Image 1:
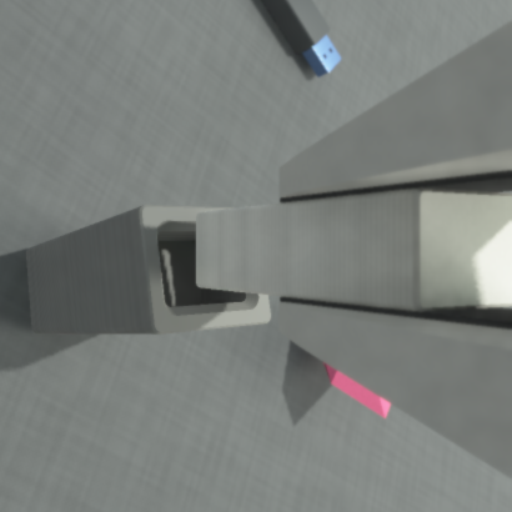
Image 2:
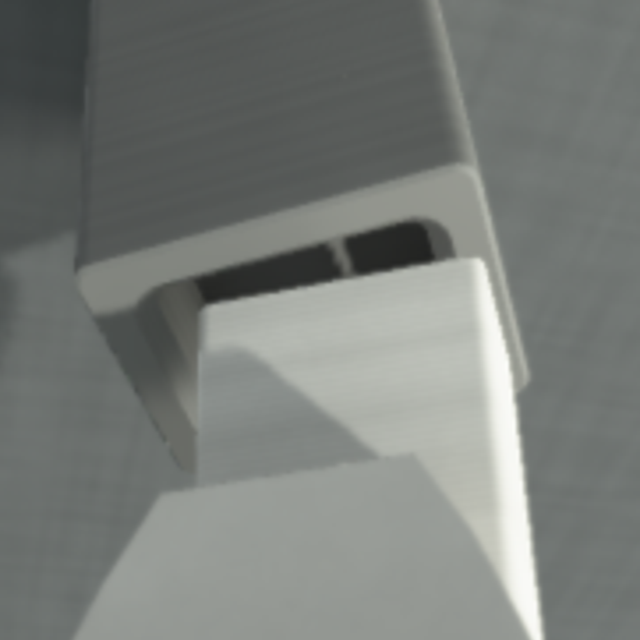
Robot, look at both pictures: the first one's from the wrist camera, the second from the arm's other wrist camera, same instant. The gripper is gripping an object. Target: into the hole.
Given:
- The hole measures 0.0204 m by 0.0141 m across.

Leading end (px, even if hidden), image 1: (239,249)
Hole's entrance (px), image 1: (209,266)
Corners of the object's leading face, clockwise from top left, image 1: (196,214), (278,216), (278,282), (196,285)
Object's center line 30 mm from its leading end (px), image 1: (419,249)
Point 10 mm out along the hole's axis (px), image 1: (254,259)
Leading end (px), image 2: (359,336)
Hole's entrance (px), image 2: (314,338)
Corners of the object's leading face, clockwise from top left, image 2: (203,305), (475,255), (503,364), (258,406)
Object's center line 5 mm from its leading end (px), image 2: (362,393)
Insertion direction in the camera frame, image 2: [-0.10, -0.77, 0.63]
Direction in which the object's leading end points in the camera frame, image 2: [-0.05, -0.87, 0.49]
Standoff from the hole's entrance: 3.8 mm
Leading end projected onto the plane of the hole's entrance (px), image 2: (354,300)
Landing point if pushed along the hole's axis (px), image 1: (222,252)
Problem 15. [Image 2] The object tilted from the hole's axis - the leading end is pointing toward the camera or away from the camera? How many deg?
Toward, 10°
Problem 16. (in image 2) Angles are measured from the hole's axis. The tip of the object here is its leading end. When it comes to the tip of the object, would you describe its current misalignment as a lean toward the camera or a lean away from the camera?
Toward
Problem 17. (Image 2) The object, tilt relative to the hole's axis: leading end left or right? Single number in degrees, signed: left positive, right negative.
-4
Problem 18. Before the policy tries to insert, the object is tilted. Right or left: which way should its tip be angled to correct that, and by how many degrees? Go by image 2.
Left, 4 degrees
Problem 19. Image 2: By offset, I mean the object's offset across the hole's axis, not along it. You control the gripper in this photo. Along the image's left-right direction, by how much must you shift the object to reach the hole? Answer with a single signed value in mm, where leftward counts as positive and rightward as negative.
+3.3 mm
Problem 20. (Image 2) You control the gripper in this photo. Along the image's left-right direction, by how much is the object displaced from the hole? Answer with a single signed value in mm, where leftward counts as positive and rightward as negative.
-3.3 mm
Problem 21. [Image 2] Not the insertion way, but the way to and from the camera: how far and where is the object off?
3.2 mm too close to the camera
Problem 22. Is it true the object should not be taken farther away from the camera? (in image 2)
No
